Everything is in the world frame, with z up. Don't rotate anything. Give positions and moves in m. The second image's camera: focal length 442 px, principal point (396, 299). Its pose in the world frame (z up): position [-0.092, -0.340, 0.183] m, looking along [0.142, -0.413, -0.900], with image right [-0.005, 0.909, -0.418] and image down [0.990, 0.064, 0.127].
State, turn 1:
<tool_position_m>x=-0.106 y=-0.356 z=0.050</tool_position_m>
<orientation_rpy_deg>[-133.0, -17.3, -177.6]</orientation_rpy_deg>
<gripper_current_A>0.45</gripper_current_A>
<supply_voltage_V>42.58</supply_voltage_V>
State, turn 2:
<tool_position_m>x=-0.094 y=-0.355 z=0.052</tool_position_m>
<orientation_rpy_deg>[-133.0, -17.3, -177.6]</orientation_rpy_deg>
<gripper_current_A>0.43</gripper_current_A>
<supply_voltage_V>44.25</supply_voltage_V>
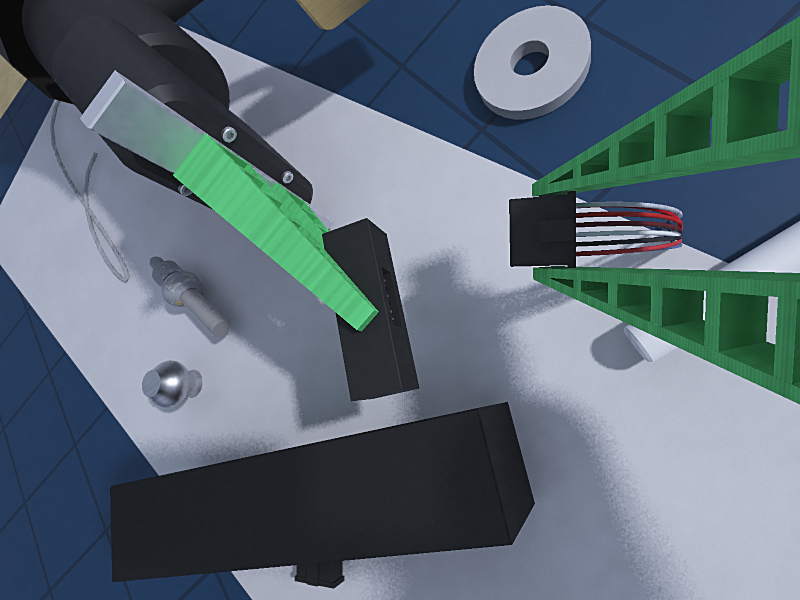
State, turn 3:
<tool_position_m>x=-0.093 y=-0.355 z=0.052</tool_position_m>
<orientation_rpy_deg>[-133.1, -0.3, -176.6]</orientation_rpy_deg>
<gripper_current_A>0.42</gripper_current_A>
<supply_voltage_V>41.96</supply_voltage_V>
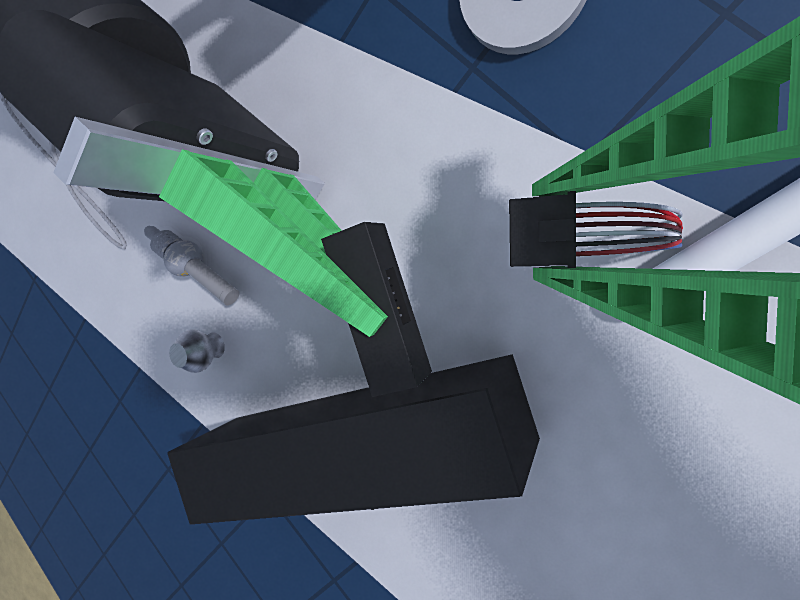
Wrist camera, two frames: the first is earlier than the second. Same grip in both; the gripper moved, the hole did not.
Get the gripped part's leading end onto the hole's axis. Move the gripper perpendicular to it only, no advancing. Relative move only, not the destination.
x=0.007 y=0.002 z=-0.003
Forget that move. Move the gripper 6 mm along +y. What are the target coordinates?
x=-0.093 y=-0.349 z=0.052
